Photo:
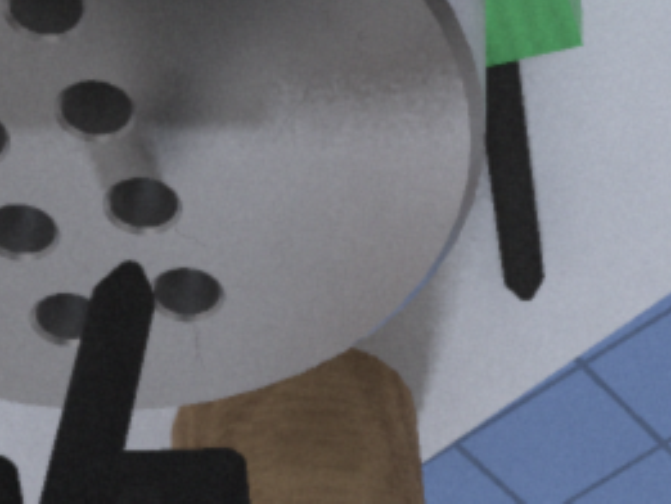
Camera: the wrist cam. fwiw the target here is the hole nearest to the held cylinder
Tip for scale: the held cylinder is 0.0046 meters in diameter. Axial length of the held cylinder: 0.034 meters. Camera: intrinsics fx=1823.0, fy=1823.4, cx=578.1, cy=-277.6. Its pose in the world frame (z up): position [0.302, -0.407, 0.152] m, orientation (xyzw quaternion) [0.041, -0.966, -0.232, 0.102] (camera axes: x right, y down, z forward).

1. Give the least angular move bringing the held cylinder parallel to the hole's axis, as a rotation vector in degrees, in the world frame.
[2, -1, 0]
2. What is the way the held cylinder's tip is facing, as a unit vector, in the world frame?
[-0.14, -0.08, -0.99]
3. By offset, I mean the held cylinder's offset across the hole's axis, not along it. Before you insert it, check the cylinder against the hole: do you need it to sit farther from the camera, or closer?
Closer
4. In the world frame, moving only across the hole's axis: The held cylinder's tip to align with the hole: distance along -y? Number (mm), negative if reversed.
+0.8
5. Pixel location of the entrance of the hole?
(142, 206)
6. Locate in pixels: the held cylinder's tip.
(130, 268)
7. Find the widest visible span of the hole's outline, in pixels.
69 px
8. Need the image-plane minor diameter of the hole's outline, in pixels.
50 px
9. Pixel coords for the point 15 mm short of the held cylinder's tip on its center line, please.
(89, 444)
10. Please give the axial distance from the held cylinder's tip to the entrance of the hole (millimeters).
5.4 mm
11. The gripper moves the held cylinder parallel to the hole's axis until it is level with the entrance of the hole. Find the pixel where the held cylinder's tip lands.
(142, 214)
